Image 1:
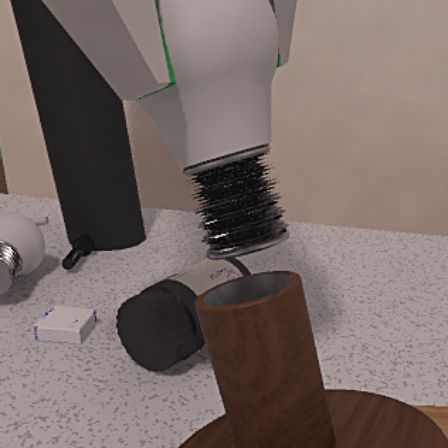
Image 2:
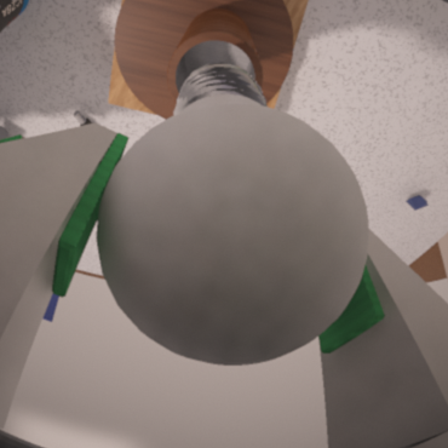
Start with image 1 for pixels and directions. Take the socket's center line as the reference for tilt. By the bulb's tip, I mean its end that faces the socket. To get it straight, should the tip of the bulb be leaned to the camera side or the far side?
Lean it 2.8° to the far side.
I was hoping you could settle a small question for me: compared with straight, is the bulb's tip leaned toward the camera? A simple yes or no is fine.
Yes
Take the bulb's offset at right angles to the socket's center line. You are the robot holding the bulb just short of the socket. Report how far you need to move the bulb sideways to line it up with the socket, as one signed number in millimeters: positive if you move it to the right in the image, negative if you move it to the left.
-3.4 mm
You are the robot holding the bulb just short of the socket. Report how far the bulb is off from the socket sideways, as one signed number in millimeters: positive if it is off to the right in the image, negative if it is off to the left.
+3.4 mm
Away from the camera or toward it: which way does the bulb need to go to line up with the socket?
toward
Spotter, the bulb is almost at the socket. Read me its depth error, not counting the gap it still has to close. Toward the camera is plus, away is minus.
-1.0 mm
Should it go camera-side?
Yes.
